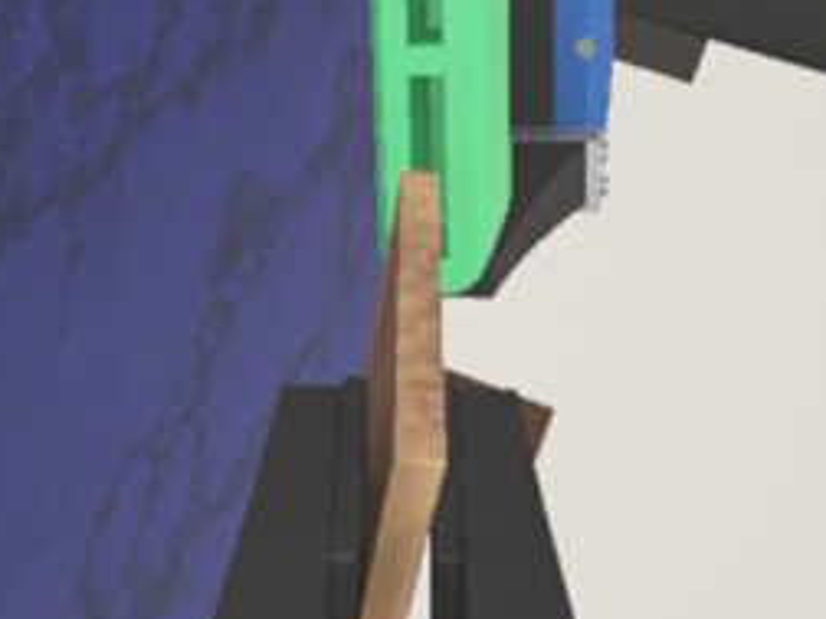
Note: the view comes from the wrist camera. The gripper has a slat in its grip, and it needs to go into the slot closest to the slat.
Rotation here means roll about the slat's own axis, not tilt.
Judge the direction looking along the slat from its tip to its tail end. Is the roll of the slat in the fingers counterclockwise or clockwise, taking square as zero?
counterclockwise
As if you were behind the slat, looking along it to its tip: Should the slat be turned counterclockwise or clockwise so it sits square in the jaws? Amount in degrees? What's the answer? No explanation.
8 deg counterclockwise
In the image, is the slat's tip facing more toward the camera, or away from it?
away
